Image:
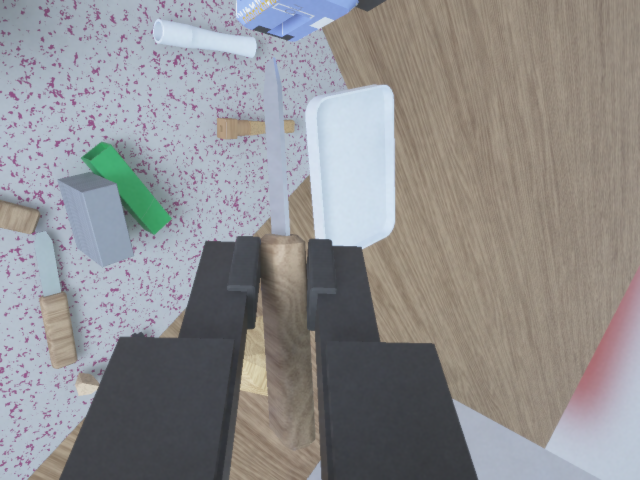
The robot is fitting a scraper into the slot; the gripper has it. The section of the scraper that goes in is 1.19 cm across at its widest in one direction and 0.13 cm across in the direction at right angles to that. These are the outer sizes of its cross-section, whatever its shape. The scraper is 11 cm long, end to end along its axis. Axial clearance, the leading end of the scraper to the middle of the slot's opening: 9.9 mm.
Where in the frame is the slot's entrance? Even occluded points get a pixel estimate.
(288, 25)
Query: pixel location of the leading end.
(270, 60)
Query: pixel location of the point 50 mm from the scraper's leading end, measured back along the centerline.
(280, 238)
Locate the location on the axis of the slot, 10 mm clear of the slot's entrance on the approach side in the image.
(287, 61)
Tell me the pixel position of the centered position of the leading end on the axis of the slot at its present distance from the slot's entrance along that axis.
(287, 61)
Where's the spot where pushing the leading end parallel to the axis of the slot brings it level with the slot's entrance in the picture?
(271, 25)
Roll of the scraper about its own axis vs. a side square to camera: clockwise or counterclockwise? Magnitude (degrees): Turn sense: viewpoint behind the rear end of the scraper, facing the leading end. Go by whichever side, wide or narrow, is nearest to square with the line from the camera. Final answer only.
Clockwise, 20°
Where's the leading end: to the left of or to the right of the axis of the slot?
Left
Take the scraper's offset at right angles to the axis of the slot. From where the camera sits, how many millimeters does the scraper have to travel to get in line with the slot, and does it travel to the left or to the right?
4.8 mm, to the right
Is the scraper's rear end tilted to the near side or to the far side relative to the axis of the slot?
Far side
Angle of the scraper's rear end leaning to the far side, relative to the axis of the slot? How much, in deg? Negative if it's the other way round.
4
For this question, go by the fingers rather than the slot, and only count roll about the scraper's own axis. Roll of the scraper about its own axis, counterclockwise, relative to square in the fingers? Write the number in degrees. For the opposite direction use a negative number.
-21
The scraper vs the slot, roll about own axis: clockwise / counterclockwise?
Counterclockwise
